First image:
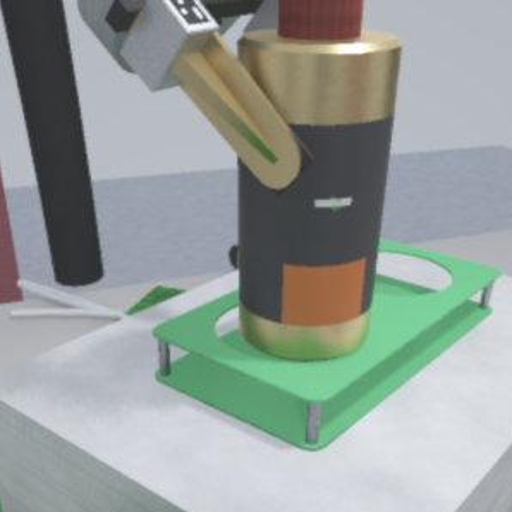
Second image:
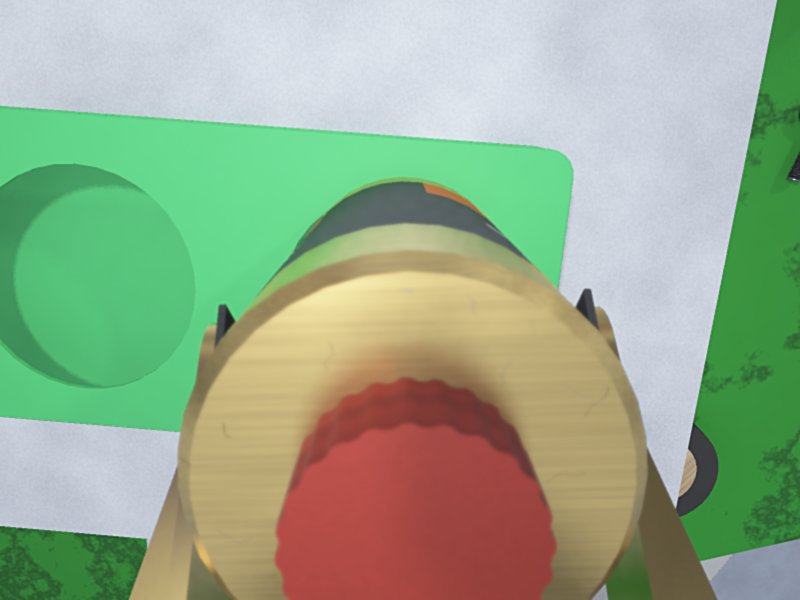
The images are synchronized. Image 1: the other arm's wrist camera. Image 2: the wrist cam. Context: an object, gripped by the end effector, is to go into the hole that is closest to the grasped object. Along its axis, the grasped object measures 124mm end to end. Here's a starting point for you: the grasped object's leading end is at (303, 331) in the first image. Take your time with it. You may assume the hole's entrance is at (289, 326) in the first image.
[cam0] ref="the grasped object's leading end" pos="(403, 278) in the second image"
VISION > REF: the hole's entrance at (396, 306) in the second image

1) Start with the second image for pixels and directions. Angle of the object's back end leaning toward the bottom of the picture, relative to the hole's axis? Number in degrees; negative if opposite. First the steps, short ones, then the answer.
Leading end at (403, 278)
50 mm back along its center line: (405, 331)
If it were straight, that would be at (396, 332)
The difference has a component of 0.6 px toward the top of the picture
At about 4.62 px/mm, that's 0.6 / 4.62 = 0.1 mm
Its back end leans asin(0.1 / 50) = 0° that way
=> 0
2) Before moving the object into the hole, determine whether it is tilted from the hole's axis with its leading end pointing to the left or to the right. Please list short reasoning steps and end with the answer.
Leading end at (403, 278)
50 mm back along its center line: (405, 331)
If it were straight, that would be at (396, 332)
The difference has a component of 9.6 px to the right
At about 4.84 px/mm, that's 9.6 / 4.84 = 2.0 mm
Its back end leans asin(2.0 / 50) = 2° that way, so its leading end points to the left
=> left
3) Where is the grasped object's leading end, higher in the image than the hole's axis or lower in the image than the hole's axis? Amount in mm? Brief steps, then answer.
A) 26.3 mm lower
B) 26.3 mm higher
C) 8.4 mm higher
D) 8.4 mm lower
Leading end at (403, 278), hole at (396, 306)
Gap along the axis ≈ 1.1 mm
Pushed straight in, it lands at (403, 277)
Its miss has a component of 29.0 px toward the top of the picture
Scale that way ≈ 3.44 px/mm
Offset = 29.0 / 3.44 = 8.4 mm
=> C
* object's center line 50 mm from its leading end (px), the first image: (309, 217)
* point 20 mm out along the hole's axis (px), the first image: (291, 284)
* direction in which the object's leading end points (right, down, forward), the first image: [0.00, 0.82, 0.57]
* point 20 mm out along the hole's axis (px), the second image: (393, 326)
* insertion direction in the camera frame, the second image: [0.04, -0.25, 0.97]
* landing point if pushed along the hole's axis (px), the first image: (303, 333)
